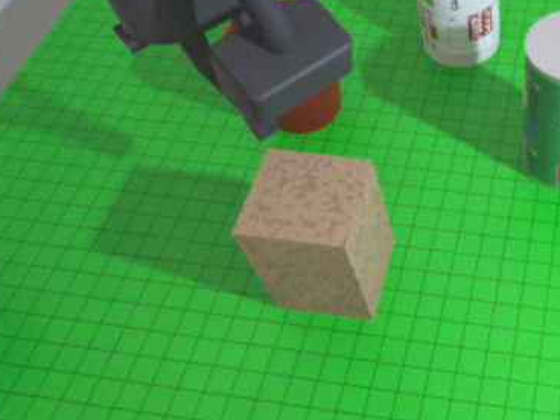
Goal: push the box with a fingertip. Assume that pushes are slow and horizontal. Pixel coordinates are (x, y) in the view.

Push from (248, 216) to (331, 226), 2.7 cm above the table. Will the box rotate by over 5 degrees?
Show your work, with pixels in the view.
In the view, it goes mostly right.
The center of mass is at (322, 238). Projected to the push's height, it's at (330, 255).
The push's line passes above the center of mass.
Pushing right, above the center of mass, turns it clockwise.
Answer: Yes.
